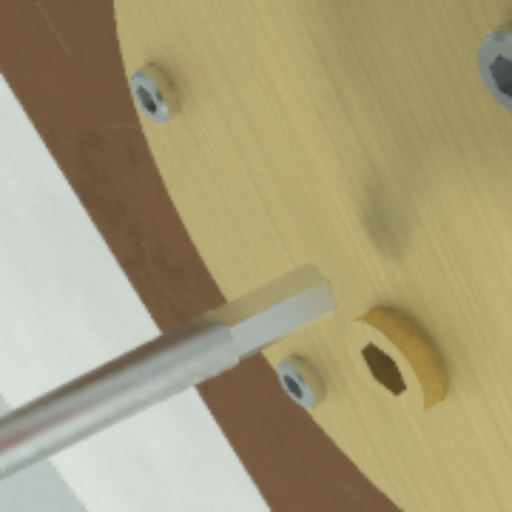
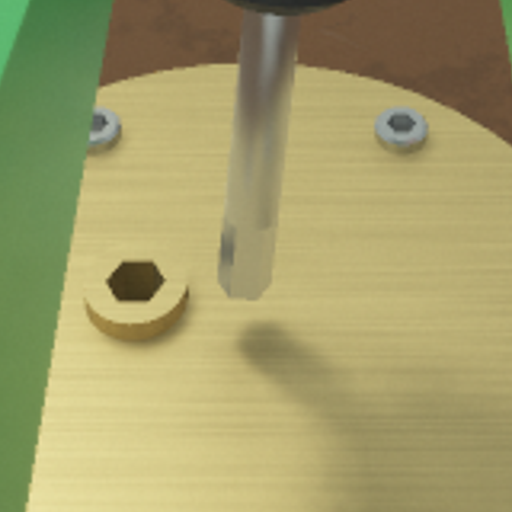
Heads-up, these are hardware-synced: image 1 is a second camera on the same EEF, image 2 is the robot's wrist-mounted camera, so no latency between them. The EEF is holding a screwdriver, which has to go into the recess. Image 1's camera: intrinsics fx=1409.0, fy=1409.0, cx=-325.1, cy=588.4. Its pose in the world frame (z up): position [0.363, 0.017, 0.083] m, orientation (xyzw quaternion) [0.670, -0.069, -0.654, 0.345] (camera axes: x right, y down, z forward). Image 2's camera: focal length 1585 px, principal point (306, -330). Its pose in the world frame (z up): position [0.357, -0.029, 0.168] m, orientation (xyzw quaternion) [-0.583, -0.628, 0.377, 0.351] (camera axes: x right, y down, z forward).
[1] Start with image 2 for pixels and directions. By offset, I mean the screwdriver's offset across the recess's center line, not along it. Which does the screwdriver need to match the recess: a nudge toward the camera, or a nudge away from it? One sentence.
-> It needs a nudge away from the camera.

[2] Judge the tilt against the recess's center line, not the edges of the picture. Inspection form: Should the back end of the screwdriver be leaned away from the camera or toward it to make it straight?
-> The back end should be leaned 5.1° toward the camera.

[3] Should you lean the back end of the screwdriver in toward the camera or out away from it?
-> toward

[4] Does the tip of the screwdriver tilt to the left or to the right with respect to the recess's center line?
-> Left

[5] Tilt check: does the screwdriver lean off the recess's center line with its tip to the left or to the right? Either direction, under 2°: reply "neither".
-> Left
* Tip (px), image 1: (323, 288)
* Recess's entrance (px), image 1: (383, 369)
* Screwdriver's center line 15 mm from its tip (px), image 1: (175, 361)
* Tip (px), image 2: (243, 284)
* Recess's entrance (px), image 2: (135, 281)
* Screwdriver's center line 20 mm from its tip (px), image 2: (259, 134)
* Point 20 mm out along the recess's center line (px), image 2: (125, 147)
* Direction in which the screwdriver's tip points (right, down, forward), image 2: [-0.10, 0.92, 0.38]
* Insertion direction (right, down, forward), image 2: [0.00, 0.88, 0.47]
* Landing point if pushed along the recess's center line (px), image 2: (244, 304)
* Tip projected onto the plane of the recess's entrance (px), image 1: (351, 269)
